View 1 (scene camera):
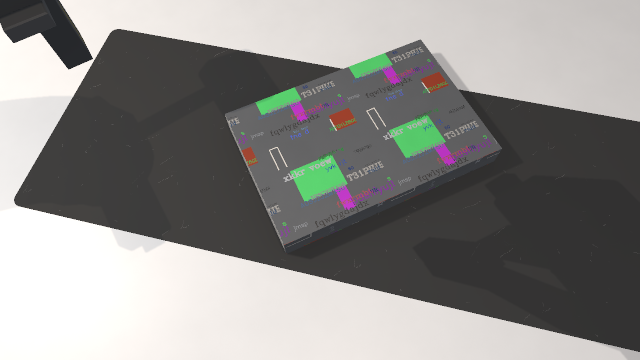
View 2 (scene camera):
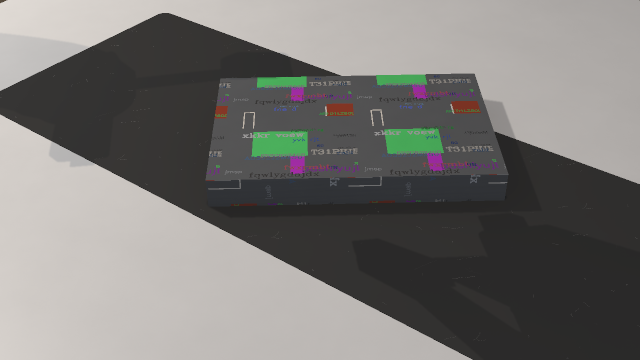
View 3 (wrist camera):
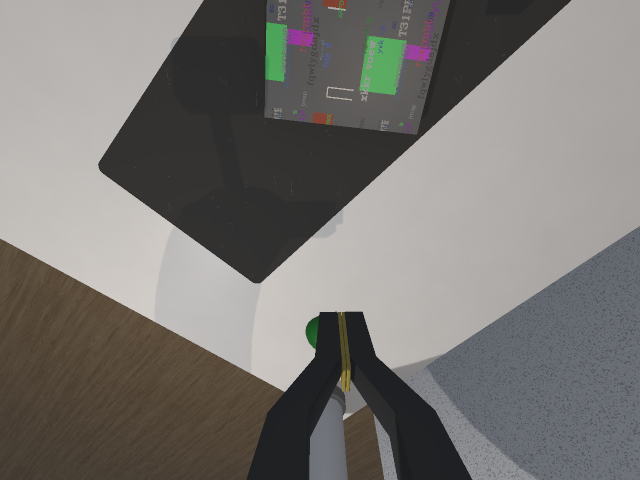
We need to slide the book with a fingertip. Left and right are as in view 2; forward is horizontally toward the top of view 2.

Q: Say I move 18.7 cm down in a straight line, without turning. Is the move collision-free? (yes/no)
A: yes
